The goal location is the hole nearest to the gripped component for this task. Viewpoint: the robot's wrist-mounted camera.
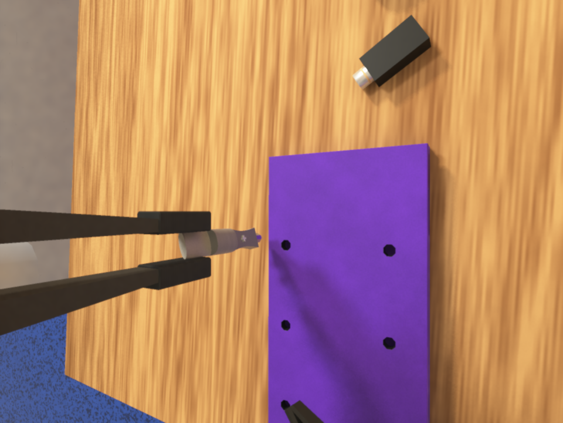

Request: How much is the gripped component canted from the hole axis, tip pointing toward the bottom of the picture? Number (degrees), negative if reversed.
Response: 1
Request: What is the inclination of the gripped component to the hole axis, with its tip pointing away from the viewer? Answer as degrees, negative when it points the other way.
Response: 0
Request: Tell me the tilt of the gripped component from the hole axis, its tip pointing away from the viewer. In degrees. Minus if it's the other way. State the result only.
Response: 0
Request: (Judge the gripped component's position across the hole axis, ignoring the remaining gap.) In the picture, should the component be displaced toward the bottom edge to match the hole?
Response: Yes
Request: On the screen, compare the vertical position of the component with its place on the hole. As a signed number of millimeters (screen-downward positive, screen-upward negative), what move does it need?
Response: +7 mm
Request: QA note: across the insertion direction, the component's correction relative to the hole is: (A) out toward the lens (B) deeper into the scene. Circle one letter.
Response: A
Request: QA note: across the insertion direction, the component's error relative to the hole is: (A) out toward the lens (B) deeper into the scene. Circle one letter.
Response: B
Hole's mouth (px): (285, 245)
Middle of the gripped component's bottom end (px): (260, 237)
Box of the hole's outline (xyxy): [281, 240, 290, 250]
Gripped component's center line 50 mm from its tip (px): (211, 242)
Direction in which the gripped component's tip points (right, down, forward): [0.47, 0.02, 0.88]
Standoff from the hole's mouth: 7 mm
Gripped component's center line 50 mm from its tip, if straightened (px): (211, 243)
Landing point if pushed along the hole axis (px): (265, 237)
